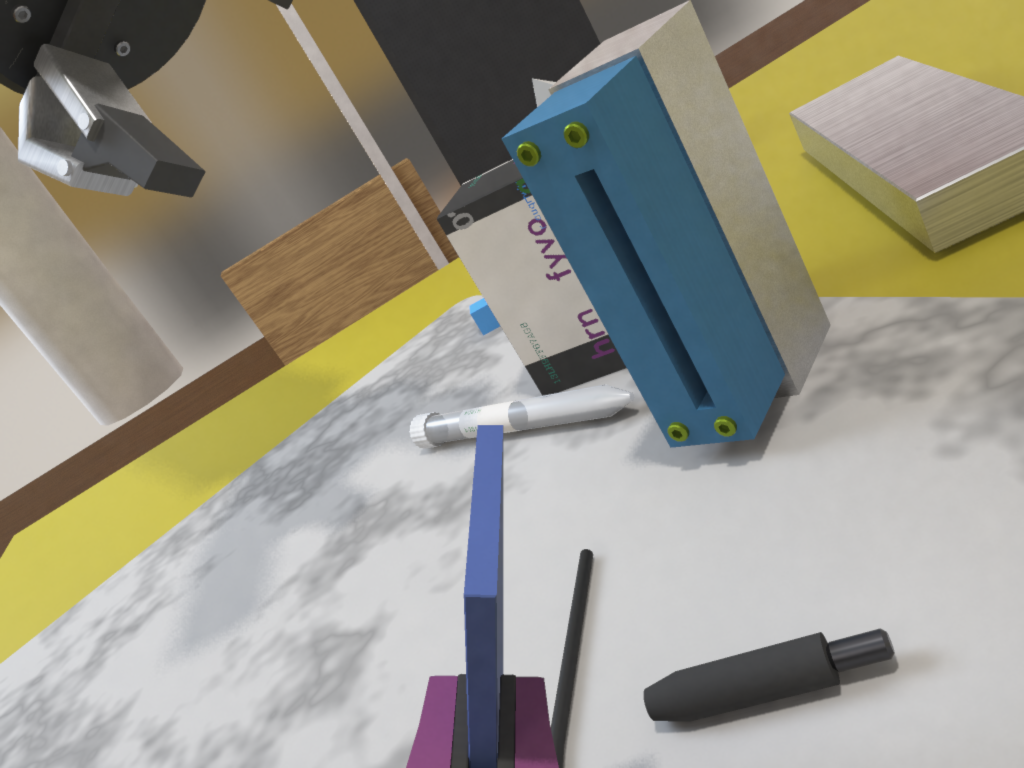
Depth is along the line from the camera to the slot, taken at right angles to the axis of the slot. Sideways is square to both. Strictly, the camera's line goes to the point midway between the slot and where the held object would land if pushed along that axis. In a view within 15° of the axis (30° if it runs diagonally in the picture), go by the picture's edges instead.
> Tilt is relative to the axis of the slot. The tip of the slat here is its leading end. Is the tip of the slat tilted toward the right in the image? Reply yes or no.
no

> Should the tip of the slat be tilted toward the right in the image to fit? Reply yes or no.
yes

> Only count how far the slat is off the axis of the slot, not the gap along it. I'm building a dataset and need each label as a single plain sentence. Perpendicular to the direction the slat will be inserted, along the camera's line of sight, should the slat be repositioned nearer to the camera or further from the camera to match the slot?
It should be repositioned further from the camera.

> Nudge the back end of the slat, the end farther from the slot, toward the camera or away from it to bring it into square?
Away from it

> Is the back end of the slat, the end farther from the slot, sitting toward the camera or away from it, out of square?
Toward the camera

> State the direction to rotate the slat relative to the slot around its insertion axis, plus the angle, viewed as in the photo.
counterclockwise, 30°

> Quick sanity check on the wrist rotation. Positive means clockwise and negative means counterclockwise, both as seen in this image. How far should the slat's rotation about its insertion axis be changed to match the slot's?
-30°

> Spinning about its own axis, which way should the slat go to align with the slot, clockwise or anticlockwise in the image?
It should go anticlockwise.

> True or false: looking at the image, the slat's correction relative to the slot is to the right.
False

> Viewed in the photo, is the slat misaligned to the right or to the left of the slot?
Right

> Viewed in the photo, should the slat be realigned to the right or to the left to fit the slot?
Left
